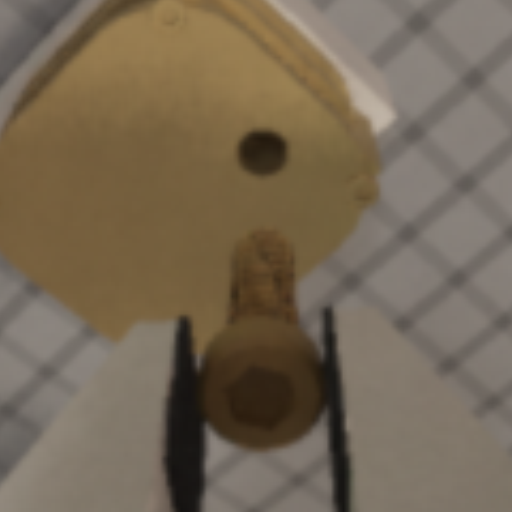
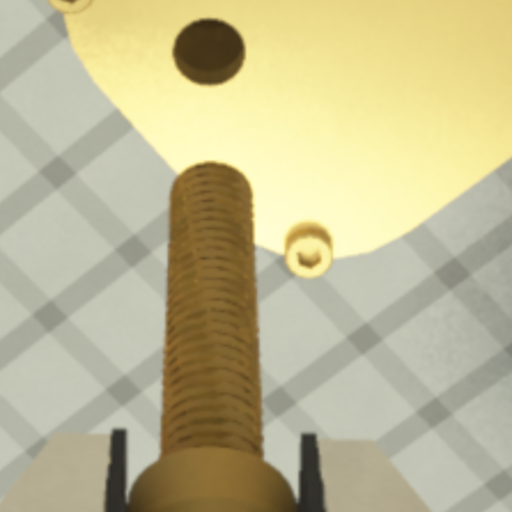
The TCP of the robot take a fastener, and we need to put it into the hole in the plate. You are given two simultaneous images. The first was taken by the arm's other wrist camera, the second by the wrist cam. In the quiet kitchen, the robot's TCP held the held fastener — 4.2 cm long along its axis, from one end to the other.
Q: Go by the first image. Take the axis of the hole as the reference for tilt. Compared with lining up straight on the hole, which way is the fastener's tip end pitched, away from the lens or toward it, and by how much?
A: Away from the lens, 12°

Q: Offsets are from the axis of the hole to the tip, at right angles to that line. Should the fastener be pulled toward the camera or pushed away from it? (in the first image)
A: pushed

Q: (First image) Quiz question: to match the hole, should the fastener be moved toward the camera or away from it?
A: Away from it

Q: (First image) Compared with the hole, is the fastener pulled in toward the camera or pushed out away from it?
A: Pulled in
